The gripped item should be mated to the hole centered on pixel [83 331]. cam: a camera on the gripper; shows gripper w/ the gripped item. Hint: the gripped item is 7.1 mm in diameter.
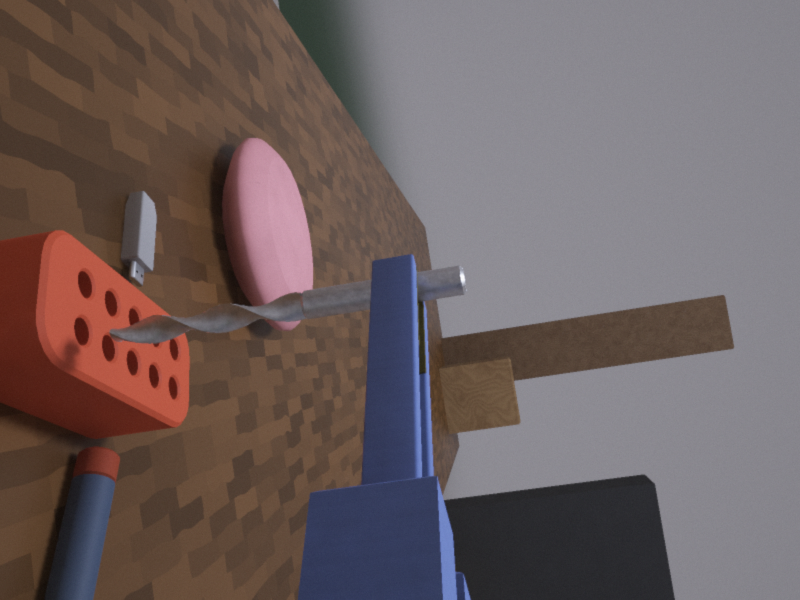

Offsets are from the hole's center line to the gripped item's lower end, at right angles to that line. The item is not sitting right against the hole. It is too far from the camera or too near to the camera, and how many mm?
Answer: Too near to the camera, by 5.1 mm.

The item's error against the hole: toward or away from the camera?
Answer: Toward

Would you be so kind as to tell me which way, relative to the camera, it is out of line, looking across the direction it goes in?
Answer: Toward the camera

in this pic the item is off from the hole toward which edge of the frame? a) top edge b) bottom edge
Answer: b

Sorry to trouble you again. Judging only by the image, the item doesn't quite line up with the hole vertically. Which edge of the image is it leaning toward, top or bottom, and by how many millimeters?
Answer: Bottom, 2.4 mm
